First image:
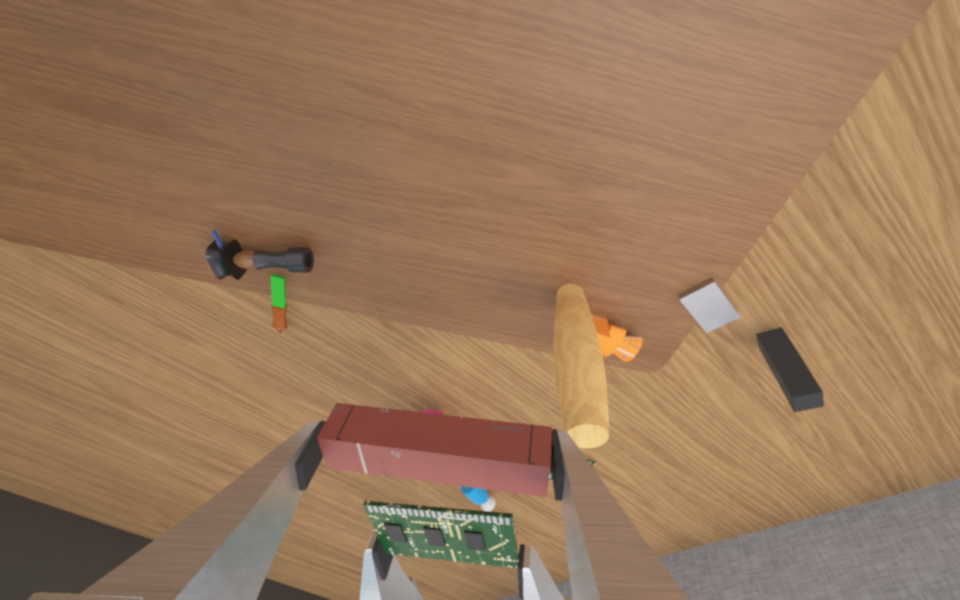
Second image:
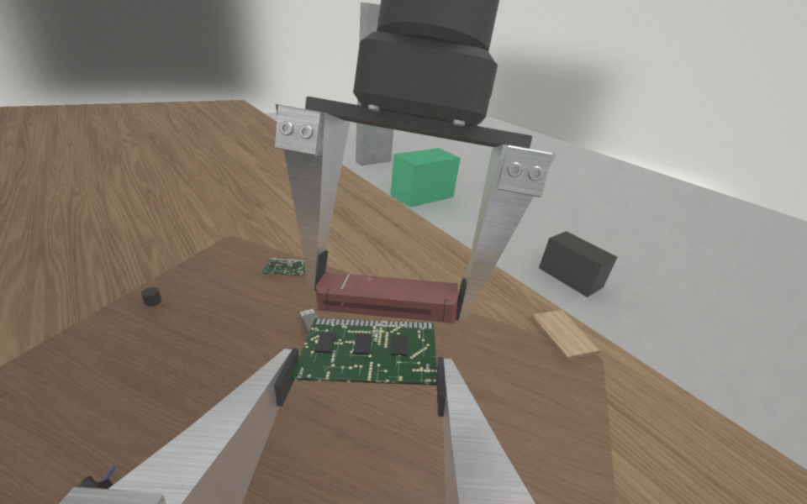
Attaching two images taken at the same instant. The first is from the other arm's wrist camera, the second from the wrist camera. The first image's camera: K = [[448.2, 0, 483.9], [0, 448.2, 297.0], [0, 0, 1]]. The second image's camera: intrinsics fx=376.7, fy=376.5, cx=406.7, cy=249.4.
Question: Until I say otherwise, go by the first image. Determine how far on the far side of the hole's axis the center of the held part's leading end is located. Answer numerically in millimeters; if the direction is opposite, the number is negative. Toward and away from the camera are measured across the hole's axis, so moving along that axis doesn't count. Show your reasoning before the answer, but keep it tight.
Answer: The first image: leading end at (435, 508), hole at (427, 463)
The second image: leading end at (374, 321), hole at (376, 307)
Let g be the gap along the axis, d the offset away from the first image's camera, and s the offset to the right in the first image
s ≈ 0.5 mm
In the first image it looks 14.0 mm out along the axis: 0.58 g - 0.81 d = 14.0
In the second image it looks 5.8 mm out along the axis: 0.6 g + 0.8 d + 0.09 s = 5.8
Solving: g = 16.7 mm, d = -5.3 mm
=> -5.3
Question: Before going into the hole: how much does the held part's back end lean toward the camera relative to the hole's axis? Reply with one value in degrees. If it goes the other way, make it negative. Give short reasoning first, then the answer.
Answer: Leading end at (435, 508)
30 mm back along its center line: (450, 554)
If it were straight, that would be at (442, 554)
The difference has a component of 2.5 px toward the camera
At about 2.86 px/mm, that's 2.5 / 2.86 = 0.9 mm
Its back end leans asin(0.9 / 30) = 2° that way, so its leading end points away from the camera
=> 2
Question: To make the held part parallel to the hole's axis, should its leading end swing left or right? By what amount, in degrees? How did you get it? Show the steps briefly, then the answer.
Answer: Leading end at (435, 508)
30 mm back along its center line: (450, 554)
If it were straight, that would be at (442, 554)
The difference has a component of 7.8 px right
At about 2.84 px/mm, that's 7.8 / 2.84 = 2.7 mm
Its back end leans asin(2.7 / 30) = 5° that way, so its leading end points left
=> Right, 5°
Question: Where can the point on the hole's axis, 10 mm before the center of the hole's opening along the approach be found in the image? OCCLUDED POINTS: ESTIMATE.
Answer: (430, 482)
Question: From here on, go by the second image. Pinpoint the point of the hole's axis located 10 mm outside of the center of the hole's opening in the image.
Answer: (371, 320)
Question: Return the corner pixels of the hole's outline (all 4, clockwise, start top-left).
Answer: (322, 300), (431, 310), (430, 315), (323, 304)
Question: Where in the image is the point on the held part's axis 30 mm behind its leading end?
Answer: (365, 375)
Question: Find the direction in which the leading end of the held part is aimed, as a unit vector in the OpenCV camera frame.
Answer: [0.02, -0.45, 0.89]
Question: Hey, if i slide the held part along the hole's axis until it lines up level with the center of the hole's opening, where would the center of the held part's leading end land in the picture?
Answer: (381, 299)
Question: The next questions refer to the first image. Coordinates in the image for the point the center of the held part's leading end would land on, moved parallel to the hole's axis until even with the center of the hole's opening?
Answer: (431, 478)
